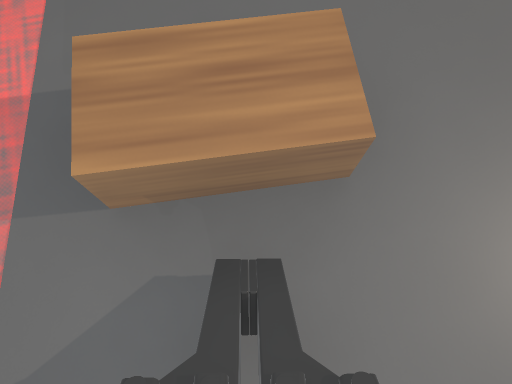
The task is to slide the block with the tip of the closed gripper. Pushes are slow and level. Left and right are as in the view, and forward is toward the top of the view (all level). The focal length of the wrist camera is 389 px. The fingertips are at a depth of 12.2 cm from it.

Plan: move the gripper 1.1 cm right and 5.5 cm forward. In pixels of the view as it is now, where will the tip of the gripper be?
(280, 124)

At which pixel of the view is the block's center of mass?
(221, 112)

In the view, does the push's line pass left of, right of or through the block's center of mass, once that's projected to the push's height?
Right of it

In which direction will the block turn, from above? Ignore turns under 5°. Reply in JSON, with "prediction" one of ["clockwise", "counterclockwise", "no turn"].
{"prediction": "counterclockwise"}

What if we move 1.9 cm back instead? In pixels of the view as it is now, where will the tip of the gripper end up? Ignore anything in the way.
(248, 344)

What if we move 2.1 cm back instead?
(248, 350)

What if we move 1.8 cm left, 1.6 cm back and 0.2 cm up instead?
(187, 333)

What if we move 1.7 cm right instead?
(302, 281)

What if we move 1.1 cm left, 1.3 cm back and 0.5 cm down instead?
(215, 323)
